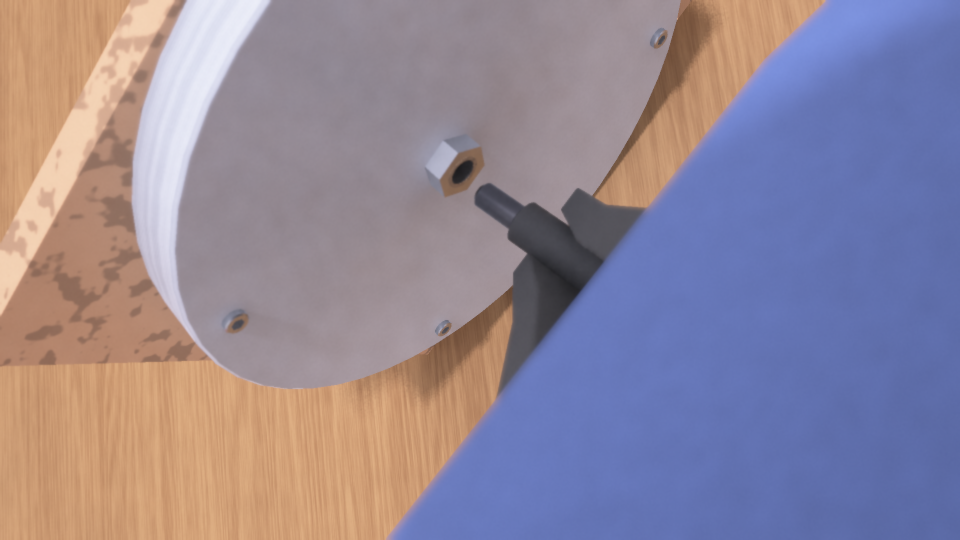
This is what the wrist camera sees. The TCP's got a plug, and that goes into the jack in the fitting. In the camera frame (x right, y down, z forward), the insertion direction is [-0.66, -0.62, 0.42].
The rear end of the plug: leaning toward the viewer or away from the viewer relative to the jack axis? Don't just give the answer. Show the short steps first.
If it were straight, the plug would be seen about 61° from end-on
It's seen about 65° from end-on
Its rear end leans 65 - 61 = 4° away from the viewer, so its tip points toward the viewer
Answer: Away

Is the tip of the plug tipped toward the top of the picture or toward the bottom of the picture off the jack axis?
Down
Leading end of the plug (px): (480, 192)
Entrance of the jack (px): (462, 172)
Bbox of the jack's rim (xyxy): [451, 160, 473, 184]
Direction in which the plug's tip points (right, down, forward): [-0.74, -0.56, 0.37]
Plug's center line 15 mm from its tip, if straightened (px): (532, 237)
